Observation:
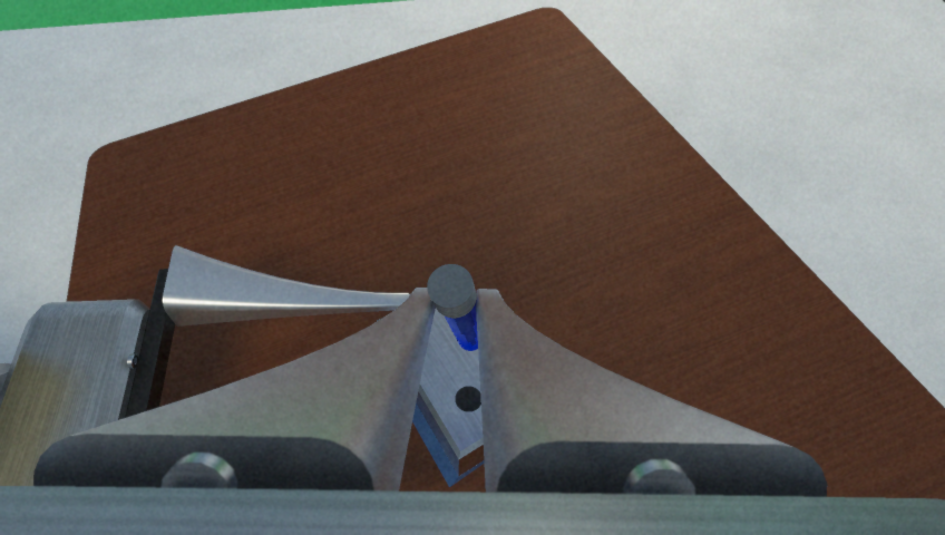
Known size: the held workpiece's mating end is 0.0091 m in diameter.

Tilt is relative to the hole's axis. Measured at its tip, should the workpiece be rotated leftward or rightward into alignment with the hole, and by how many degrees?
Leftward, 6°

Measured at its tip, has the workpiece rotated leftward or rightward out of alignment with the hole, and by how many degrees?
Rightward, 6°

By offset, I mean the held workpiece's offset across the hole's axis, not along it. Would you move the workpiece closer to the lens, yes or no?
Yes

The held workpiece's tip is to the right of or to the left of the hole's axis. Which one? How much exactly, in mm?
Left, 0.1 mm

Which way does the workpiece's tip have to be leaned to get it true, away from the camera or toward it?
Toward

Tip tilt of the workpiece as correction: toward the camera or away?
As correction, the tip should be tilted 17° toward the camera.

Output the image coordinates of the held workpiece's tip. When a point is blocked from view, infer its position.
(471, 338)

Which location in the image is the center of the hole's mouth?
(468, 398)

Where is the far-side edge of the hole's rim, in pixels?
(469, 386)

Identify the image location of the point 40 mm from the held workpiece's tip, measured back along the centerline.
(455, 298)

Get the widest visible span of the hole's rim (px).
27 px

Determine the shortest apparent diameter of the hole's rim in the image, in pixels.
26 px

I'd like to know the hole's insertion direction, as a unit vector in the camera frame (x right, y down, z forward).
[-0.03, 0.63, 0.78]

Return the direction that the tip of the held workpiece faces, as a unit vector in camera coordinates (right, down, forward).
[0.10, 0.38, 0.92]

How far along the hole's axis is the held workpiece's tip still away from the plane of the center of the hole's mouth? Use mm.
45.4 mm

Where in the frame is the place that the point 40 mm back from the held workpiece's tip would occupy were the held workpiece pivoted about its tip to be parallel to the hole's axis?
(474, 259)

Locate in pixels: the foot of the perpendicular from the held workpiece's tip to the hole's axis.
(471, 340)

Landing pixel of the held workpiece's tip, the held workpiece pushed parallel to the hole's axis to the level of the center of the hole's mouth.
(468, 396)
